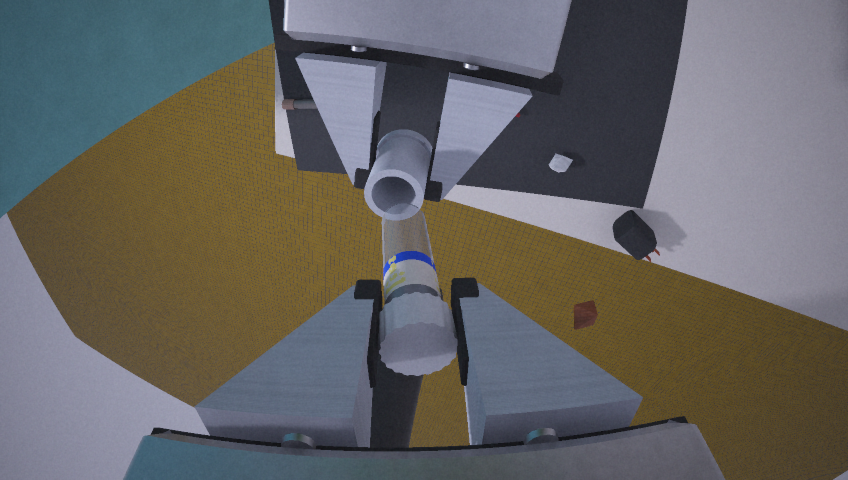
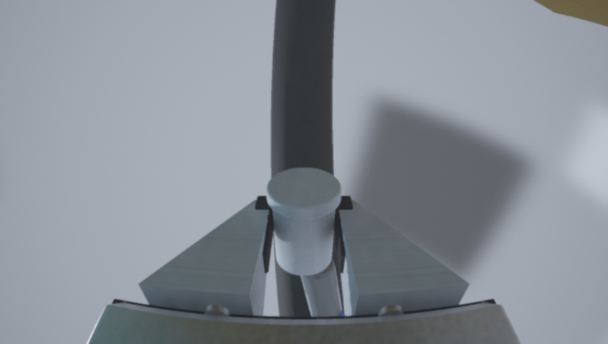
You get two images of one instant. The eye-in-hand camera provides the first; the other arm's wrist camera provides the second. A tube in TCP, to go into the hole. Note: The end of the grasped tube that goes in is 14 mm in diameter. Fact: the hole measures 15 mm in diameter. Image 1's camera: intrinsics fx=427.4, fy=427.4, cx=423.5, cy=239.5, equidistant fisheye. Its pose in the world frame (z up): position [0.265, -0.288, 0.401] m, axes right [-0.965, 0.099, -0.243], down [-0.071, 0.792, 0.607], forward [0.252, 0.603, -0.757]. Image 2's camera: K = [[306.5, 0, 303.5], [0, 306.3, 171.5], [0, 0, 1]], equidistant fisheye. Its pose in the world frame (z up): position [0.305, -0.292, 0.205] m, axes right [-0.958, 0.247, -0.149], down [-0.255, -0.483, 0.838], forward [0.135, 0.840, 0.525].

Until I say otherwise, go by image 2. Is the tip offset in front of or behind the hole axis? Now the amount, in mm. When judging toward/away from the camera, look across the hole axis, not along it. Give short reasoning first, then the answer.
Image 2: tip at (316, 265), hole at (304, 254)
Image 1: tip at (403, 220), hole at (393, 195)
Let g be the gap along the axis, d the offset away from image 2's camera, and s the offset to the right in image 2
s ≈ 4.8 mm
In image 2 it looks 4.0 mm out along the axis: 0.7 g - 0.71 d + 0.02 s = 4.0
In image 1 it looks 6.9 mm out along the axis: 0.55 g + 0.83 d - 0.13 s = 6.9
Solving: g = 8.8 mm, d = 3.2 mm
Answer: Behind, 3.2 mm

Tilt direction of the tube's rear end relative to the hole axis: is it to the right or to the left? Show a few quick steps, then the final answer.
Tip at (316, 265)
30 mm back along its center line: (326, 313)
If it were straight, that would be at (314, 308)
The difference has a component of 11.8 px to the right
At about 2.21 px/mm, that's 11.8 / 2.21 = 5.3 mm
Its rear end leans asin(5.3 / 30) = 10° that way, so its tip points to the left
Answer: Right

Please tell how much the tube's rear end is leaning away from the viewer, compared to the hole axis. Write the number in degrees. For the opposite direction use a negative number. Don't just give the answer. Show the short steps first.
Tip at (316, 265)
30 mm back along its center line: (326, 313)
If it were straight, that would be at (314, 308)
The difference has a component of 5.4 px toward the viewer
At about 1.76 px/mm, that's 5.4 / 1.76 = 3.1 mm
Its rear end leans asin(3.1 / 30) = 6° that way, so its tip points away from the viewer
Answer: -6

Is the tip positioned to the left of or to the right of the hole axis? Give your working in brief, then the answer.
Tip at (316, 265), hole at (304, 254)
Gap along the axis ≈ 8.8 mm
Pushed straight in, it lands at (317, 249)
Its miss has a component of 13.1 px to the right
Scale that way ≈ 2.73 px/mm
Offset = 13.1 / 2.73 = 4.8 mm
Answer: Right
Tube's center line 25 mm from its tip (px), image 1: (408, 267)
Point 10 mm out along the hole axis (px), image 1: (388, 212)
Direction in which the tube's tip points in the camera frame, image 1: [-0.10, -0.54, 0.83]
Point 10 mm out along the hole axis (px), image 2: (304, 272)
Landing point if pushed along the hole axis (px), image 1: (406, 205)

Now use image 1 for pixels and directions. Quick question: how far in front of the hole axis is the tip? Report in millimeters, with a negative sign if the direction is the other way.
-2.6

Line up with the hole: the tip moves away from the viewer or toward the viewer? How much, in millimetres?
Toward, 2.6 mm
